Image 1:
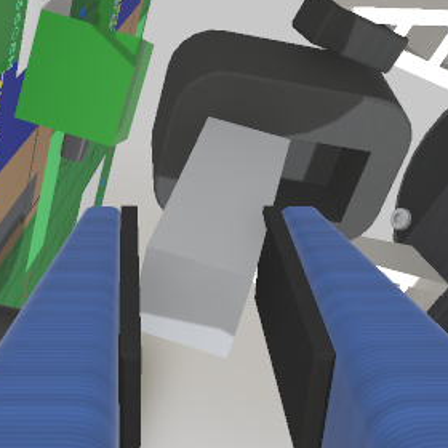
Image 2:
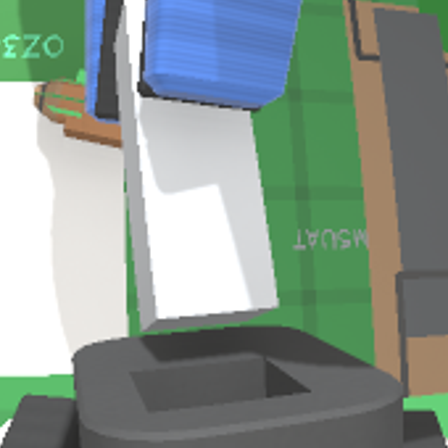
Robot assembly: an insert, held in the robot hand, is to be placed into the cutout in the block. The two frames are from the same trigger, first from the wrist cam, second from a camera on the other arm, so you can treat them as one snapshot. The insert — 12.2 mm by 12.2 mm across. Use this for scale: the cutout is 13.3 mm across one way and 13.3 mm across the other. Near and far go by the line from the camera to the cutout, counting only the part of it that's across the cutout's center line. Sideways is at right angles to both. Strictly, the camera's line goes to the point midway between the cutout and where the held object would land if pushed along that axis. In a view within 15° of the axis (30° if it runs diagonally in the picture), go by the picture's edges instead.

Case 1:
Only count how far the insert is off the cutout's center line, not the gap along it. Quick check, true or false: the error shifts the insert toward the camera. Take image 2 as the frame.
False

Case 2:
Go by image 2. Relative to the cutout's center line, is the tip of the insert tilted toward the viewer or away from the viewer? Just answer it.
toward

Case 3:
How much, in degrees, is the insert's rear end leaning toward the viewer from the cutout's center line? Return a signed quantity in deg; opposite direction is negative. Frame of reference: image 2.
-16

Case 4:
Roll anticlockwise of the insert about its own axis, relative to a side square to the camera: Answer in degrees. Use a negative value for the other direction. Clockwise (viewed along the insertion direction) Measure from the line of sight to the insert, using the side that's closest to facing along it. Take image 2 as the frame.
+13

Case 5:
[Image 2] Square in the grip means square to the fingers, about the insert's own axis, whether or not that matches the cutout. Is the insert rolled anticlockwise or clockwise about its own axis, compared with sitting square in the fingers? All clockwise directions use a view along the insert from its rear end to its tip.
clockwise

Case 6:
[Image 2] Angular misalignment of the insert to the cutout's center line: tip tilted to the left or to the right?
right

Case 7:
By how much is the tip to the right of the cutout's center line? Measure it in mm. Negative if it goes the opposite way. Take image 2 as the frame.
-0.3
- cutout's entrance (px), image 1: (314, 181)
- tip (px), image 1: (238, 164)
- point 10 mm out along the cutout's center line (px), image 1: (327, 218)
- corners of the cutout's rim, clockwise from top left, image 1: (287, 137), (371, 151), (340, 223), (261, 210)
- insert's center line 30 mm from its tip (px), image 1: (197, 277)
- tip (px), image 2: (205, 320)
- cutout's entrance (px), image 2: (213, 382)
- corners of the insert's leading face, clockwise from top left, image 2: (141, 332), (157, 318), (278, 306), (245, 321)
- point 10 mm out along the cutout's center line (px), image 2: (206, 268)
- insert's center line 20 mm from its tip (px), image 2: (184, 141)
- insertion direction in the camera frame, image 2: [0.06, 1.00, 0.06]
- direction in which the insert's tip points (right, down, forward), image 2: [0.12, 0.97, -0.21]
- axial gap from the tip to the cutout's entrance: 3.0 mm
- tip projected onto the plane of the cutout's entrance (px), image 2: (207, 348)
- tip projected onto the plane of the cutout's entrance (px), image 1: (236, 153)
